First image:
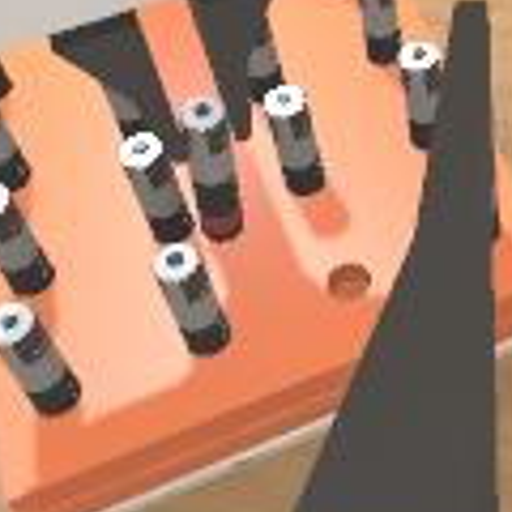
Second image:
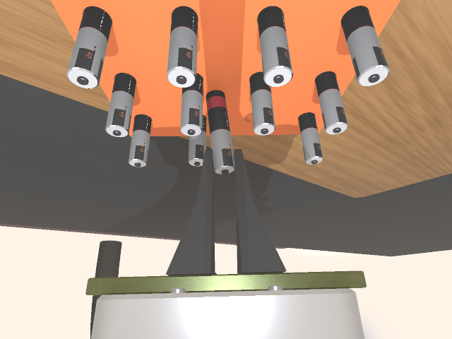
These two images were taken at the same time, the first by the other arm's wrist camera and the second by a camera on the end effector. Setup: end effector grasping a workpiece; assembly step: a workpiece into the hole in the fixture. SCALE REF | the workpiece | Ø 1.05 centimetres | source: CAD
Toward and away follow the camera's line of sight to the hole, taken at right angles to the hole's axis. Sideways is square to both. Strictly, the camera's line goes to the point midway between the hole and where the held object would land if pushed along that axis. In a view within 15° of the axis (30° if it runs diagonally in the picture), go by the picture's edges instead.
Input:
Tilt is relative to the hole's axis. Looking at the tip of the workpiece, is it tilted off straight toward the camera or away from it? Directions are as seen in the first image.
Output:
Away
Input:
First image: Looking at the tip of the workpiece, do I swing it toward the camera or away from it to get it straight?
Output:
Toward
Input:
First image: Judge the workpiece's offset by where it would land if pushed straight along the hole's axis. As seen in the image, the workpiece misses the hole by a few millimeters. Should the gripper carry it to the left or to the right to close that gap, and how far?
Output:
To the right, 25 mm
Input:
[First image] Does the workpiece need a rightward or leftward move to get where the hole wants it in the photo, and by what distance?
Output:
Rightward, 25 mm
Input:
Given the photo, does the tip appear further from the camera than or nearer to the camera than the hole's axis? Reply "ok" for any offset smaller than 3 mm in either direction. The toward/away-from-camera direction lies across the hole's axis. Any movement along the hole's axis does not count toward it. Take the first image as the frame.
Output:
Further
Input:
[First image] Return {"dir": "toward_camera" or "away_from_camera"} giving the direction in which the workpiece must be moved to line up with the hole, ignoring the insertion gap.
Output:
{"dir": "toward_camera"}
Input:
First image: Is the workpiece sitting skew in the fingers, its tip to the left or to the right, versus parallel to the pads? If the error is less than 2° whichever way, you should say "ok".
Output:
Left
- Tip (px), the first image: (222, 225)
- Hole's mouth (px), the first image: (348, 281)
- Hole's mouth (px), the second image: (252, 118)
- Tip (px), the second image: (215, 95)
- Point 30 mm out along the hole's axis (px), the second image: (255, 160)
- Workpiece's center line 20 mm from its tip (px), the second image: (219, 127)
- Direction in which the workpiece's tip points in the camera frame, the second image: [-0.12, -0.93, 0.35]
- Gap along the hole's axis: 4 mm
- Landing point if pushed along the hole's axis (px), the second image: (215, 90)
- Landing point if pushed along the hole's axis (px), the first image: (225, 234)
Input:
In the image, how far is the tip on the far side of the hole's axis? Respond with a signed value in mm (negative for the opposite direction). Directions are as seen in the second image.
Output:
-29
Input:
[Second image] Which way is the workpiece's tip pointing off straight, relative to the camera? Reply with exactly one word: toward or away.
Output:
toward
